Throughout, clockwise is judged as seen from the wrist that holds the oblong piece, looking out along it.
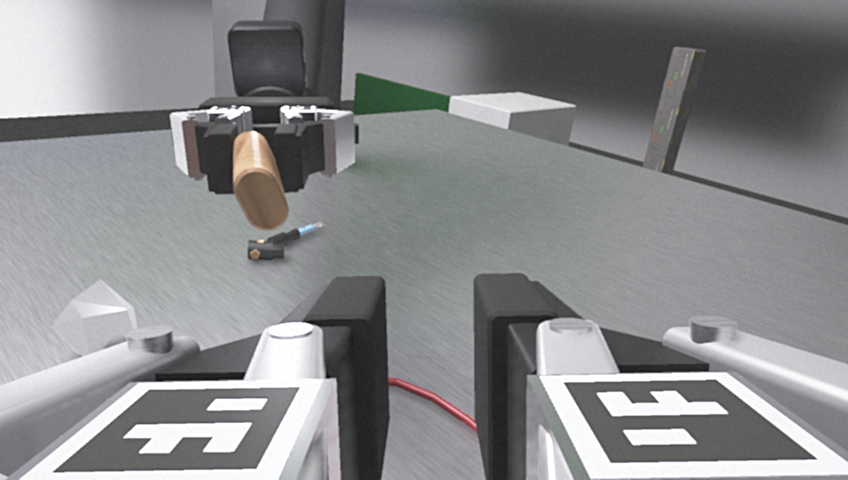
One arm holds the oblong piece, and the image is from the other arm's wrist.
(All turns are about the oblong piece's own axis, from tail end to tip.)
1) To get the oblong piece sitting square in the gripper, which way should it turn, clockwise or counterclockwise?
Counterclockwise
